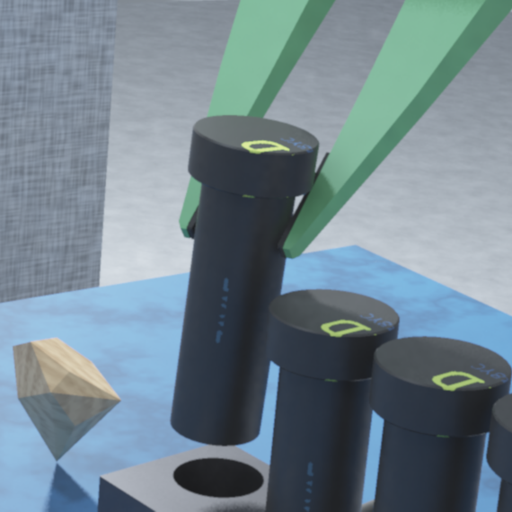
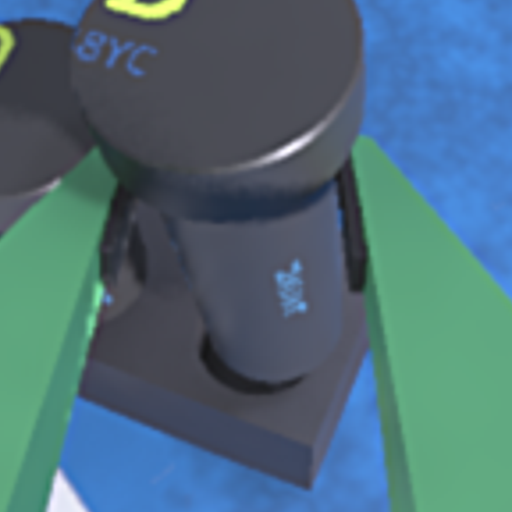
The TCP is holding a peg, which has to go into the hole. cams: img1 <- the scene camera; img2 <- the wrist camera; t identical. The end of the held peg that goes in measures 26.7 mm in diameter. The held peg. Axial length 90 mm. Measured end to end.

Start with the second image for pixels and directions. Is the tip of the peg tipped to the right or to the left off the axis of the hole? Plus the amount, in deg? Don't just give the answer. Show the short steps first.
Tip at (274, 316)
50 mm back along its center line: (248, 198)
If it were straight, that would be at (266, 197)
The difference has a component of 18.0 px to the left
At about 6.61 px/mm, that's 18.0 / 6.61 = 2.7 mm
Its tail end leans asin(2.7 / 50) = 3° that way, so its tip points to the right
Answer: 3 degrees right
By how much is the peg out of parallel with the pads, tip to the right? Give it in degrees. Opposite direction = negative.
6
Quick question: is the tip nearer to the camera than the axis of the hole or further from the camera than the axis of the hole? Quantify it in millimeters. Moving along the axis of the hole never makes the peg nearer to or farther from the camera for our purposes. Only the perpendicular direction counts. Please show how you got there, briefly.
The second image: tip at (274, 316), hole at (259, 333)
The first image: tip at (215, 425), hole at (218, 477)
Let g be the gap along the axis, d the offset away from the second image's camera, and s the offset to the right in the second image
s ≈ 3.3 mm
In the second image it looks 3.1 mm out along the axis: 0.35 g + 0.94 d - 0.02 s = 3.1
In the first image it looks 15.0 mm out along the axis: 0.9 g - 0.4 d + 0.16 s = 15.0
Solving: g = 15.1 mm, d = -2.2 mm
Answer: 2.2 mm nearer
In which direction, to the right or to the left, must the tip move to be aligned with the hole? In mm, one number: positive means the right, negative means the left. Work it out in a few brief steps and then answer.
Tip at (274, 316), hole at (259, 333)
Gap along the axis ≈ 15.1 mm
Pushed straight in, it lands at (276, 342)
Its miss has a component of 16.0 px to the right
Scale that way ≈ 4.81 px/mm
Offset = 16.0 / 4.81 = 3.3 mm
Answer: -3.3
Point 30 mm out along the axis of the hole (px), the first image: (226, 383)
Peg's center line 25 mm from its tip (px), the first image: (226, 348)
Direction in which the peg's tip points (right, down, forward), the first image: [-0.16, 0.93, 0.32]
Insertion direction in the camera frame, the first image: [-0.11, 0.95, 0.30]
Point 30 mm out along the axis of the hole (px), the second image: (253, 277)
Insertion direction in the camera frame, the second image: [0.04, 0.49, 0.87]
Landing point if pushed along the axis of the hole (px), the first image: (211, 472)
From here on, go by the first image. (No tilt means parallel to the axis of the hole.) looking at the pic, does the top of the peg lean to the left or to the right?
right
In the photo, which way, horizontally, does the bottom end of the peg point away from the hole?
Left
